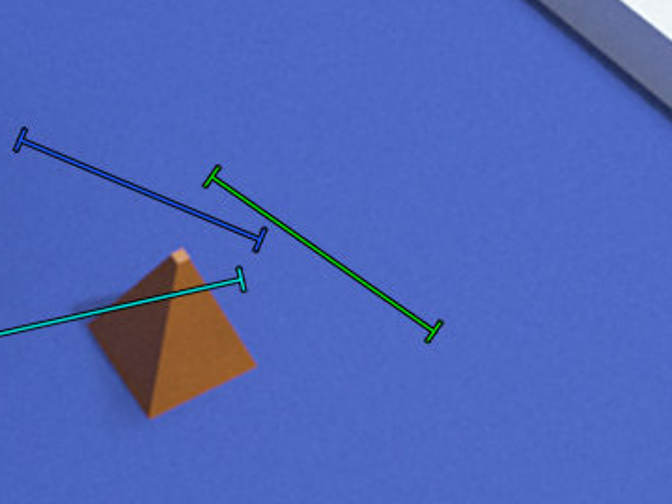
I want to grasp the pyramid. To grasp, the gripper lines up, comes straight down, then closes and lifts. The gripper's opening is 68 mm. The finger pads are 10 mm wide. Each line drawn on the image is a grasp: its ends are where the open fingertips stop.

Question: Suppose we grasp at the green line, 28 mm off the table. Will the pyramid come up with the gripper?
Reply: No.
